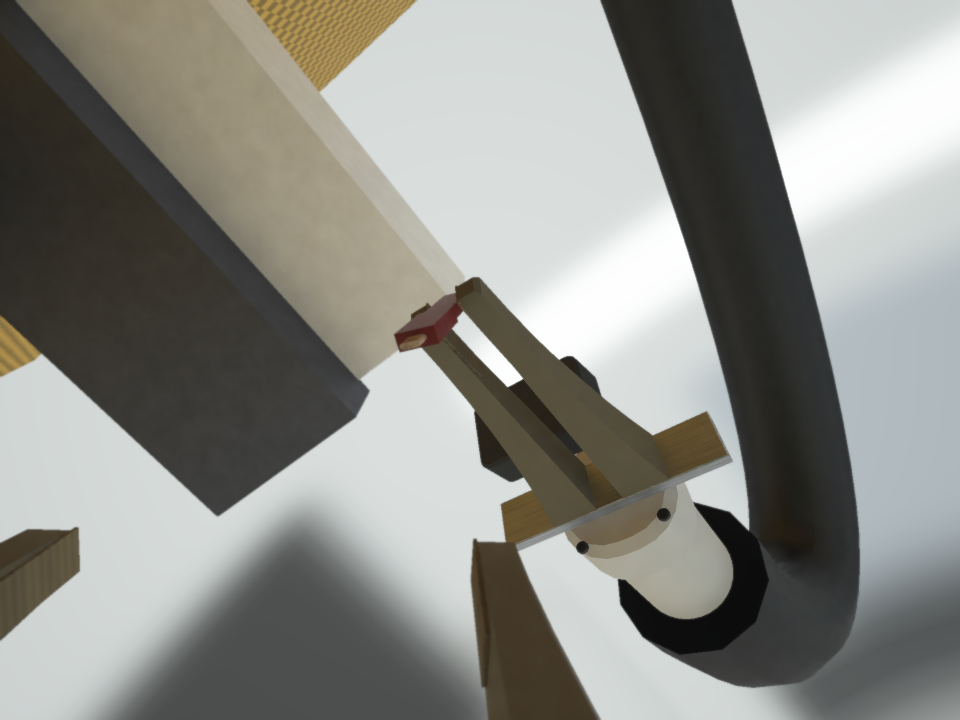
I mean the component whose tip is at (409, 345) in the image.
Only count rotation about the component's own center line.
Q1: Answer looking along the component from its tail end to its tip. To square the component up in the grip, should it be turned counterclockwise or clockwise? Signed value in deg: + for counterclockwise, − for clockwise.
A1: -16
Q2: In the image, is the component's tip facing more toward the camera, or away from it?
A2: Toward
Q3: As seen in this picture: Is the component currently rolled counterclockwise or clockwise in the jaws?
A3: Clockwise
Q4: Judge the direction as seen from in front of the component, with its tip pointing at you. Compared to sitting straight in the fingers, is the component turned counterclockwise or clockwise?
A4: Clockwise
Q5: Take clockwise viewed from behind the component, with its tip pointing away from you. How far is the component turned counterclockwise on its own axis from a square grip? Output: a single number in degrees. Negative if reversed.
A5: 16
